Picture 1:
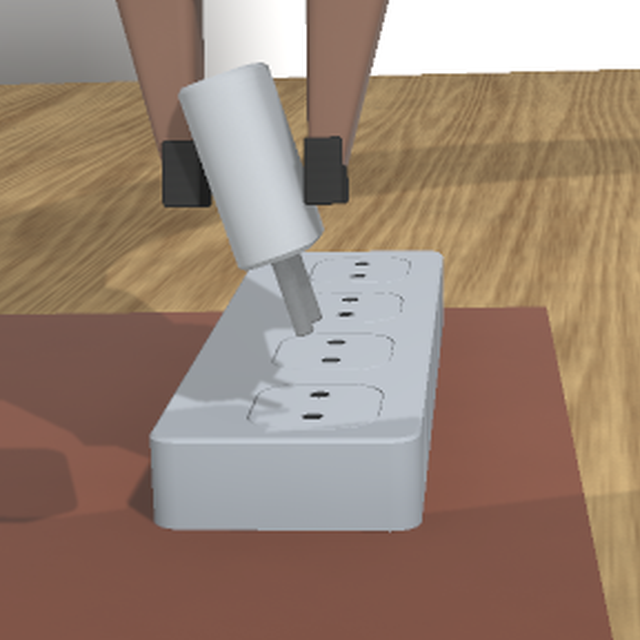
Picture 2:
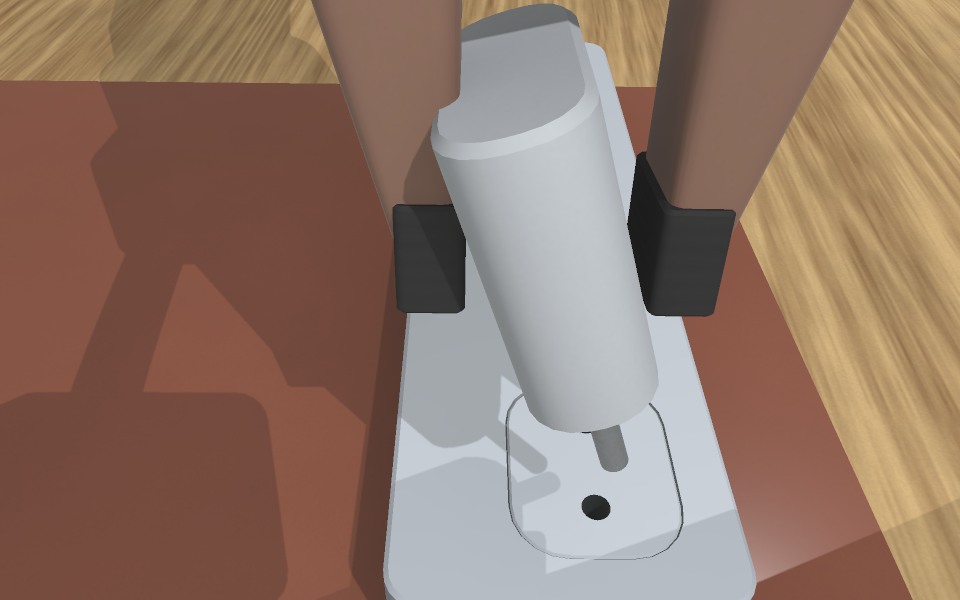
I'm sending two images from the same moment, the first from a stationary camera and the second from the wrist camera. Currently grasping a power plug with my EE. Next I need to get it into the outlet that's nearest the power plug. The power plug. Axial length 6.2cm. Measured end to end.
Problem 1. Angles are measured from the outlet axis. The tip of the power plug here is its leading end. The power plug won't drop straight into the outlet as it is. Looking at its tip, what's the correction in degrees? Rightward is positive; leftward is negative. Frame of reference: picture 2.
-18°
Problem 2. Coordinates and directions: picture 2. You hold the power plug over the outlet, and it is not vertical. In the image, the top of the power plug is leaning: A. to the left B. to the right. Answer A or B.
A
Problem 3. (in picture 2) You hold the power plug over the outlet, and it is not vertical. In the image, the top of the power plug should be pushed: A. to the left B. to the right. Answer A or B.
B
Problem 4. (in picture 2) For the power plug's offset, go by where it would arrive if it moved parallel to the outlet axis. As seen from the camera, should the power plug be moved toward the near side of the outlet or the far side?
far
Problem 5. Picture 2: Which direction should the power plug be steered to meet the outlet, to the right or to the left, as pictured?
It should be steered to the left.
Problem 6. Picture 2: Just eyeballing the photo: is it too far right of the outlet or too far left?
It's too far right.
